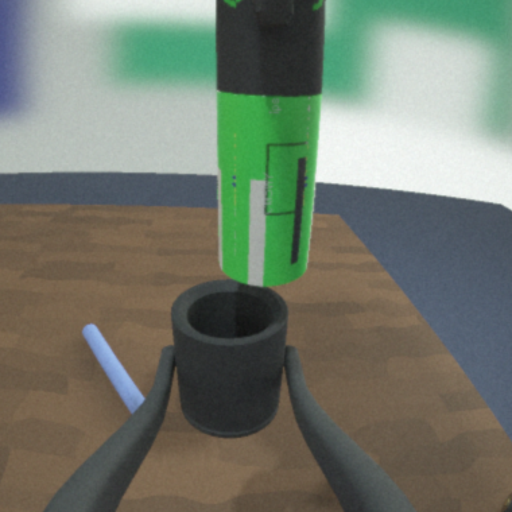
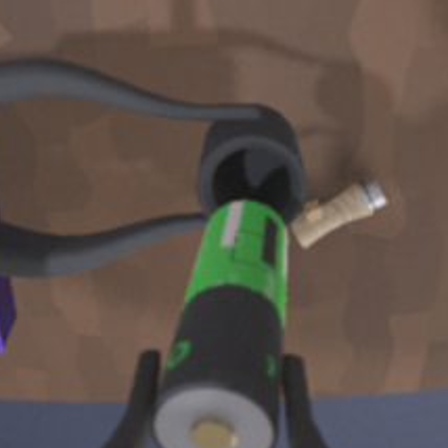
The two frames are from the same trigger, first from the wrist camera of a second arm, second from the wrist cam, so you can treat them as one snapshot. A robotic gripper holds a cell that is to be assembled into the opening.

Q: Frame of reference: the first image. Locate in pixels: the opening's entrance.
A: (229, 307)
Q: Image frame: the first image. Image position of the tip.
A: (263, 262)
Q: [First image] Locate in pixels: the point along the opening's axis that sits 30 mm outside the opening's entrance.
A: (229, 194)
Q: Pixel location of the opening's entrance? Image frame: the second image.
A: (251, 189)
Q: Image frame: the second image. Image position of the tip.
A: (246, 238)
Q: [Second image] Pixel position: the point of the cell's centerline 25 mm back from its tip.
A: (237, 289)
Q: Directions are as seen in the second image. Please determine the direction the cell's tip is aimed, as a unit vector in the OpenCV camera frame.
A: [0.10, -0.42, 0.90]
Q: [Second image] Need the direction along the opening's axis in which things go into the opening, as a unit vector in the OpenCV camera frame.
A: [0.03, -0.43, 0.90]
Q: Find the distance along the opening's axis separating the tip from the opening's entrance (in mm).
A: 13.6
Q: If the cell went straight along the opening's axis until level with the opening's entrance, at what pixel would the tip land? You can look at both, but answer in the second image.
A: (246, 216)
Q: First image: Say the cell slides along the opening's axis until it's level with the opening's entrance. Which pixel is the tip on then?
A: (261, 309)
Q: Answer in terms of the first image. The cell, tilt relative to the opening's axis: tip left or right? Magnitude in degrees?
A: 0.0 degrees
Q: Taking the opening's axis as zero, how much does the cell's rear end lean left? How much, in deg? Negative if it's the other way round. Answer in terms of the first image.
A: 0.0
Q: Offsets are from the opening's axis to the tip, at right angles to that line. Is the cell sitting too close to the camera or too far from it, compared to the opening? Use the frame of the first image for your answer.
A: Too close
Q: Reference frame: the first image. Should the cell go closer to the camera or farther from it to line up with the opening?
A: Farther
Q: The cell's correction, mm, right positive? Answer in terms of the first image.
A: -8.0 mm
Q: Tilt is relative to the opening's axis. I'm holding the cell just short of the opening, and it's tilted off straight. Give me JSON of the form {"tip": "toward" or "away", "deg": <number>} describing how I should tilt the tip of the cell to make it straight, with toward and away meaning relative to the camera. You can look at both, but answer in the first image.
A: {"tip": "toward", "deg": 4.4}
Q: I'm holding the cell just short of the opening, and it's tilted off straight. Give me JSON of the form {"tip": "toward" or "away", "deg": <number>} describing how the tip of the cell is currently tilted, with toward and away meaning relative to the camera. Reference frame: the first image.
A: {"tip": "away", "deg": 4.4}
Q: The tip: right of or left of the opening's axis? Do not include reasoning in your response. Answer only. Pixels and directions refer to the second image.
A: left
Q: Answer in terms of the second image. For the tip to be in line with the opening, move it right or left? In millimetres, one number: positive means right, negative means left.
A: 1.6
